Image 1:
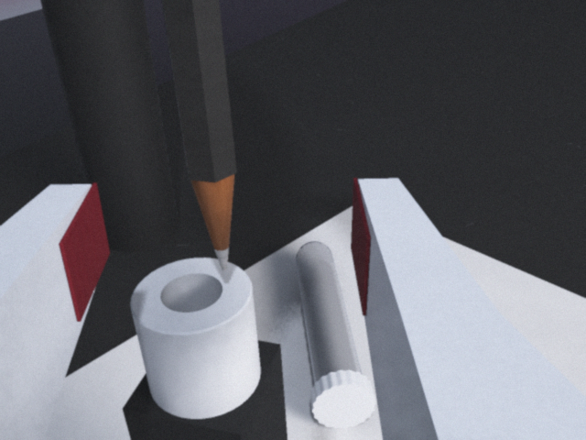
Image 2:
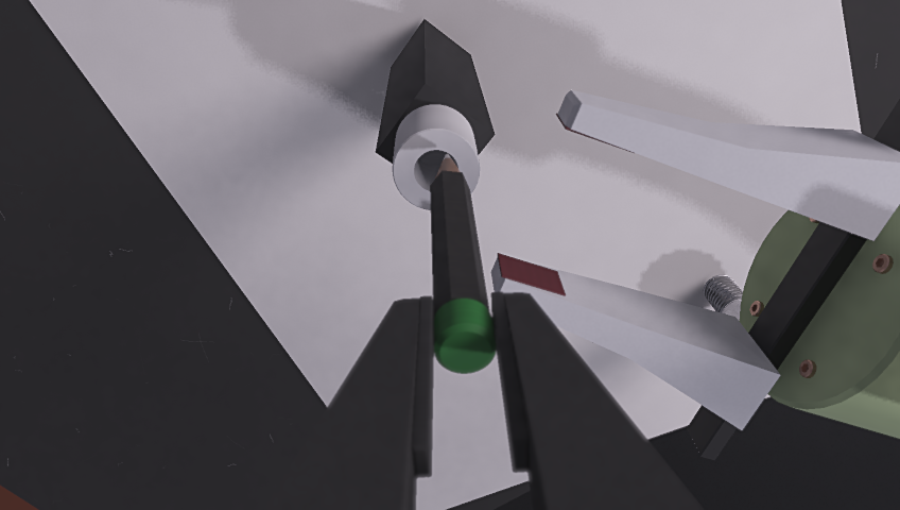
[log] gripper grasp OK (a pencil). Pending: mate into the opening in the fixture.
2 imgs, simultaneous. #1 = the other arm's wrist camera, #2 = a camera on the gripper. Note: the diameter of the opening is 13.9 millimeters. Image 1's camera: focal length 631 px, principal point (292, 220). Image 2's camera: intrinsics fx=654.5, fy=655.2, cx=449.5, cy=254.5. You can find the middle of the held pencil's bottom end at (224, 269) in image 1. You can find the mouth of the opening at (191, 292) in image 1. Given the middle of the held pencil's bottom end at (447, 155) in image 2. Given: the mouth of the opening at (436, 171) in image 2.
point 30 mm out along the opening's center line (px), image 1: (171, 173)
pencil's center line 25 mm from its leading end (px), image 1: (211, 167)
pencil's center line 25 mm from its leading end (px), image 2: (450, 188)
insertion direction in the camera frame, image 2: [-0.04, -0.48, 0.88]
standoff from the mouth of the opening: 6.2 mm
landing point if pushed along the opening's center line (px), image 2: (446, 148)
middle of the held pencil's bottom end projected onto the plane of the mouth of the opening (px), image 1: (227, 291)
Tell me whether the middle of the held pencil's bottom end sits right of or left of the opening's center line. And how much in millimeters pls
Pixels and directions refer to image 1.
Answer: 7.8 mm right
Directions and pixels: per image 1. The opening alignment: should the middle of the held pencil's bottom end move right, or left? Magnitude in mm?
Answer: 7.8 mm left
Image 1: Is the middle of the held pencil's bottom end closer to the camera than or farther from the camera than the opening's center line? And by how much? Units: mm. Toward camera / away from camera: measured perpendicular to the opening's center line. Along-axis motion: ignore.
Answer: 2.0 mm closer
